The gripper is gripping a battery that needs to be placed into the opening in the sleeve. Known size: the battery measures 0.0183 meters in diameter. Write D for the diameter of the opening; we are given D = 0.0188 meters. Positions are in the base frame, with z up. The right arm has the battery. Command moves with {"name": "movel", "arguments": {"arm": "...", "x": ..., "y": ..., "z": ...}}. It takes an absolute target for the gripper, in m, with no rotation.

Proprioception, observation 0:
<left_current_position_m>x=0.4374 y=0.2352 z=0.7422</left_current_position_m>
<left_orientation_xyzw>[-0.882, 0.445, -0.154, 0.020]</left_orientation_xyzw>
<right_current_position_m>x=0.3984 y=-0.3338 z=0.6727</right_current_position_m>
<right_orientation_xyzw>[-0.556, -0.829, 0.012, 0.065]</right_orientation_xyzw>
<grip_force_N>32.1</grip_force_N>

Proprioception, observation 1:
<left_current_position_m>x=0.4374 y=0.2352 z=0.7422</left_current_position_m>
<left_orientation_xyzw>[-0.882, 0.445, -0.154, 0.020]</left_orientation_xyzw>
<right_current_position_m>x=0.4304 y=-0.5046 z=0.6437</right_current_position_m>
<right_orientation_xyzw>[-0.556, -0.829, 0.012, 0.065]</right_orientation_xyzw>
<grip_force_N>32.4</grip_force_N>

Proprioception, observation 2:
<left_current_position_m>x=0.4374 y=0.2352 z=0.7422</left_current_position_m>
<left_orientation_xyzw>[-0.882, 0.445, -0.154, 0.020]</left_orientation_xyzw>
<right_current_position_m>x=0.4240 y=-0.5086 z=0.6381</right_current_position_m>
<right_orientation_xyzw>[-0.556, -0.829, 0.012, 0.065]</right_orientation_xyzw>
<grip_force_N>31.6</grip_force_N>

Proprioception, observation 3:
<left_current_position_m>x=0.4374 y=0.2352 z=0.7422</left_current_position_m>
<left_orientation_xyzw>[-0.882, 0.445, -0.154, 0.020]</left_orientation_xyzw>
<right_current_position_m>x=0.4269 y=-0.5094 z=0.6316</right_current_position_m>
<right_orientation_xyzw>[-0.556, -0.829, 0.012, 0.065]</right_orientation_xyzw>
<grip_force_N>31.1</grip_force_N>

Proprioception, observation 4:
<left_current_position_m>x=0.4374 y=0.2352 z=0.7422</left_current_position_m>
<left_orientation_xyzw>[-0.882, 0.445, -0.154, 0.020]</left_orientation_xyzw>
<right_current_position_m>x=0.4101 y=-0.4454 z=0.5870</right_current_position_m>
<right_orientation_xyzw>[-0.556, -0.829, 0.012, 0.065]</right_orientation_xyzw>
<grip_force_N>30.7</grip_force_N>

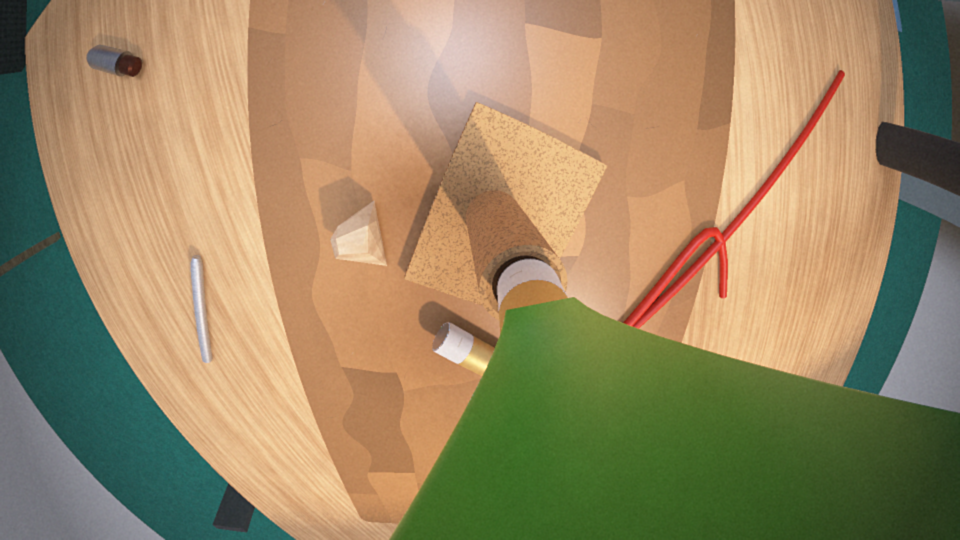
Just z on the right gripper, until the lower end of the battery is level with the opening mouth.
{"name": "movel", "arguments": {"arm": "right", "x": 0.4101, "y": -0.4454, "z": 0.5858}}
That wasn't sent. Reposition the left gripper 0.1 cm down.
{"name": "movel", "arguments": {"arm": "left", "x": 0.4374, "y": 0.2352, "z": 0.7412}}
